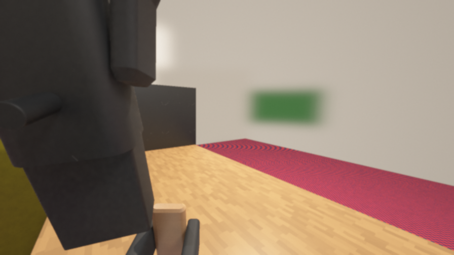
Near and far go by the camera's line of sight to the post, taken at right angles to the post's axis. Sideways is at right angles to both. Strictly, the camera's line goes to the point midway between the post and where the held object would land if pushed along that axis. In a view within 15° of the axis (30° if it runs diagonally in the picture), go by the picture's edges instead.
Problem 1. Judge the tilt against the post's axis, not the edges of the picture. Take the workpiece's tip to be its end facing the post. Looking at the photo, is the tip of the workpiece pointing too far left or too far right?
It's pointing too far right.
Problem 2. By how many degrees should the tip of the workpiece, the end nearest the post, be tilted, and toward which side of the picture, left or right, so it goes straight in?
3° to the left
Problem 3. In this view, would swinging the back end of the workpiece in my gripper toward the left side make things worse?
Yes
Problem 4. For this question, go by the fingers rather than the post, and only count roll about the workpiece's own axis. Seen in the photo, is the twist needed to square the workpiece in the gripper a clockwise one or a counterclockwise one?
It's a clockwise twist.
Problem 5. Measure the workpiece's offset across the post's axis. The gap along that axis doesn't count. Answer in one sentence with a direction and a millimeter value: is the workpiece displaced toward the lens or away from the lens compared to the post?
It is displaced 3 mm toward the lens.
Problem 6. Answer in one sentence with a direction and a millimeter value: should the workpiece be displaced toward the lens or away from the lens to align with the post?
It should be displaced 3 mm away from the lens.
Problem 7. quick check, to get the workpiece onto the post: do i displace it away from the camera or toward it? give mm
away from the camera, 3 mm
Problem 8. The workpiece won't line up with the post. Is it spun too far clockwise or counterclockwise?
It's spun 13° too far counterclockwise.
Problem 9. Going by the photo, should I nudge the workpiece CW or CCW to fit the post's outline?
Nudge it 13° CW.
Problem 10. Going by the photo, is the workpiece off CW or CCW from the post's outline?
It's off 13° CCW.
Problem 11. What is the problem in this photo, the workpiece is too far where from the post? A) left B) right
A
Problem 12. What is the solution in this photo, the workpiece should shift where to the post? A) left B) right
B
